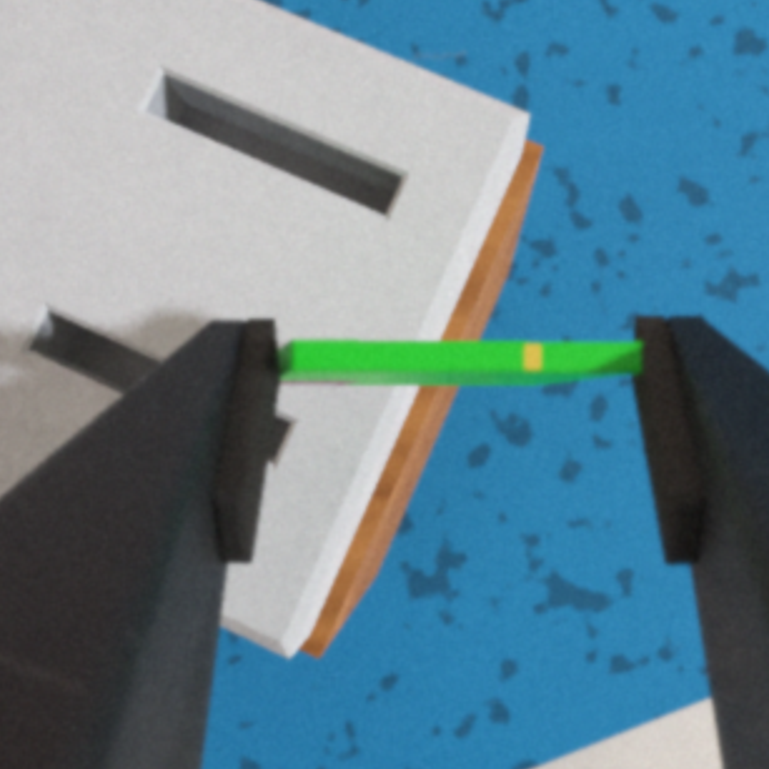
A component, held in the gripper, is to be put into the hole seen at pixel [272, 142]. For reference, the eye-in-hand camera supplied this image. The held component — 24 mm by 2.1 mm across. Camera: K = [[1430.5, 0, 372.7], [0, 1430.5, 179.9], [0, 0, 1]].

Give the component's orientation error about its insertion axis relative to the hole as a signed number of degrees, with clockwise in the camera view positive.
-24.4°
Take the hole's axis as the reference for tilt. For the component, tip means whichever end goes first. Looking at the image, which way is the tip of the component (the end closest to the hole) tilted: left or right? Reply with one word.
left
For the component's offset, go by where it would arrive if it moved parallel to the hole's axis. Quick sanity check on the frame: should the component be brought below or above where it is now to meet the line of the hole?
Above
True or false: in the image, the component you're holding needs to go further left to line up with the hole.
True
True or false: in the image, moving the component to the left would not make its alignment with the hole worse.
True
